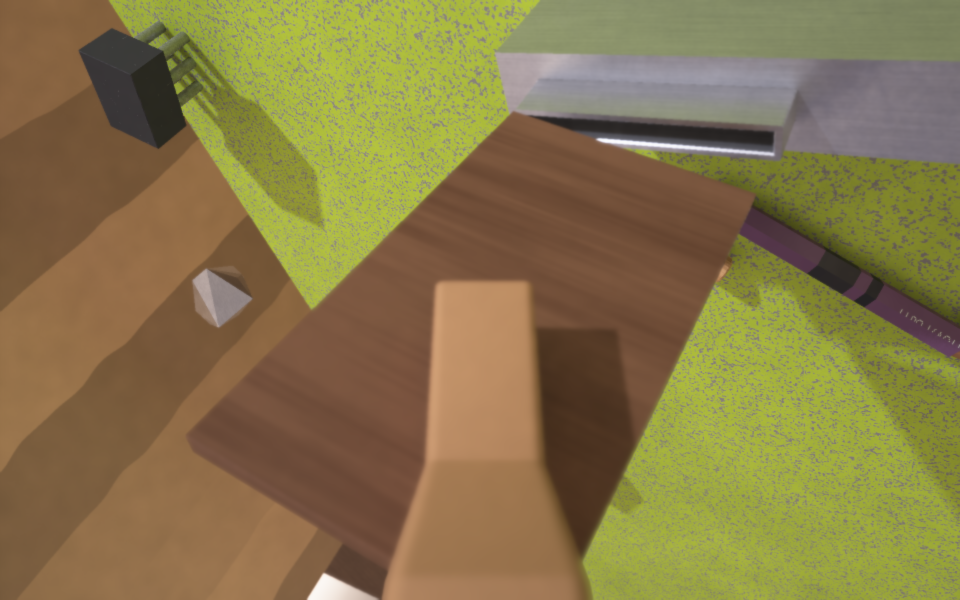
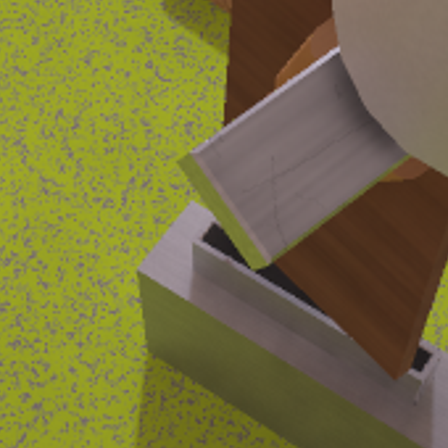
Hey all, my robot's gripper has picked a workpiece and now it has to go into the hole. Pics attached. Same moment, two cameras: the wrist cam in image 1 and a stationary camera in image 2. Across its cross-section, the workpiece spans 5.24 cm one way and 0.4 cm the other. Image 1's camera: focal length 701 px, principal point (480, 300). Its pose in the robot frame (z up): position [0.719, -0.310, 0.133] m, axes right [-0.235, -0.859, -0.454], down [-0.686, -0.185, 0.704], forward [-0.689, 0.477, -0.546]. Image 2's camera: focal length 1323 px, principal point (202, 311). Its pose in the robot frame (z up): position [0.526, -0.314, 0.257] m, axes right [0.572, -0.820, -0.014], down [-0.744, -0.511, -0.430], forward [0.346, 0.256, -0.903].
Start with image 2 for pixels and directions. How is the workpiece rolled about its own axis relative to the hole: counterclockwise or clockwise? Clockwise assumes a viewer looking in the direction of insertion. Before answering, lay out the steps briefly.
Across its tip, its midline runs from (224, 203) to (402, 375)
Matched to the hole, that would run from (202, 222) to (424, 353)
So it's rolled about 15° clockwise
Answer: clockwise

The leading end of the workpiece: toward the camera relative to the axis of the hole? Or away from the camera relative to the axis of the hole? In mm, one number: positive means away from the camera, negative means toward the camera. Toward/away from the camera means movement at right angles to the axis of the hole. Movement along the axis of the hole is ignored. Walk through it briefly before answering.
Image 2: tip at (310, 286), hole at (314, 295)
Image 1: tip at (626, 157), hole at (637, 133)
Let g be the gap along the axis, d the offset away from image 2's camera, and s the offset to the right in image 2
s ≈ -1.0 mm
In image 2 it looks 1.7 mm out along the axis: 0.45 g + 0.9 d = 1.7
In image 1 it looks 5.2 mm out along the axis: 0.63 g - 0.44 d - 0.64 s = 5.2
Solving: g = 6.3 mm, d = -1.3 mm
Answer: -1.3

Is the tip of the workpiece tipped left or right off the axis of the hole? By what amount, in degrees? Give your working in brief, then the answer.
Tip at (310, 286)
10 mm back along its center line: (315, 258)
If it were straight, that would be at (313, 263)
The difference has a component of 1.5 px right
At about 5.2 px/mm, that's 1.5 / 5.2 = 0.3 mm
Its back end leans asin(0.3 / 10) = 2° that way, so its tip points left
Answer: left, 2°

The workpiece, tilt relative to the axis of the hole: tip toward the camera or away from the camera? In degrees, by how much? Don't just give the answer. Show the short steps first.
Tip at (310, 286)
10 mm back along its center line: (315, 258)
If it were straight, that would be at (313, 263)
The difference has a component of 4.8 px away from the camera
At about 4.58 px/mm, that's 4.8 / 4.58 = 1.0 mm
Its back end leans asin(1.0 / 10) = 6° that way, so its tip points toward the camera
Answer: toward, 6°
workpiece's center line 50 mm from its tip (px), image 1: (512, 312)
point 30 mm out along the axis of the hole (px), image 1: (583, 227)
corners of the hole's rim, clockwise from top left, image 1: (521, 115), (774, 132), (772, 153), (525, 134)
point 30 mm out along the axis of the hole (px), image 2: (324, 223)
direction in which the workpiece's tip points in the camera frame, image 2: [-0.03, 0.52, 0.86]
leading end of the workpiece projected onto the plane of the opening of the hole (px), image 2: (308, 300)
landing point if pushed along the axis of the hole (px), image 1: (636, 139)

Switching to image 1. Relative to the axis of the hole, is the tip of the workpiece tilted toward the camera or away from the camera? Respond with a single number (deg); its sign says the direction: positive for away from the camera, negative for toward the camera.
5
